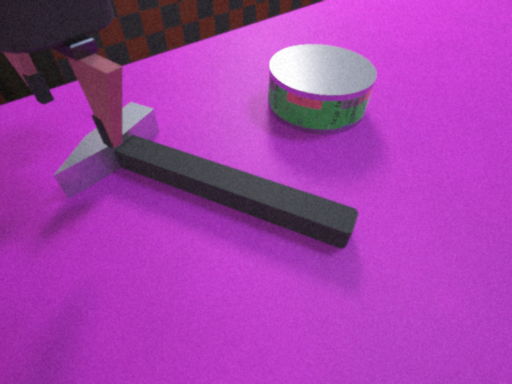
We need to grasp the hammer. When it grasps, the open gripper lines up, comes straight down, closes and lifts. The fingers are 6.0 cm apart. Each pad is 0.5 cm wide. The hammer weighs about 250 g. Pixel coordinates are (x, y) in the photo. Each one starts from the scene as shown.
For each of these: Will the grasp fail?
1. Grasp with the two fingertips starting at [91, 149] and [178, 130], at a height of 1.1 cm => Yes
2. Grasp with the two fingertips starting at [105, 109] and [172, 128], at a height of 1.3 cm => No
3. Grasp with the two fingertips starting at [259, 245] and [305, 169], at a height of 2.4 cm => Yes
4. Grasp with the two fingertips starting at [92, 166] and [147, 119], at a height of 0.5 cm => Yes
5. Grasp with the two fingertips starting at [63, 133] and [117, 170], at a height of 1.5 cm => No
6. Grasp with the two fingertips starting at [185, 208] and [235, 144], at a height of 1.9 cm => Yes
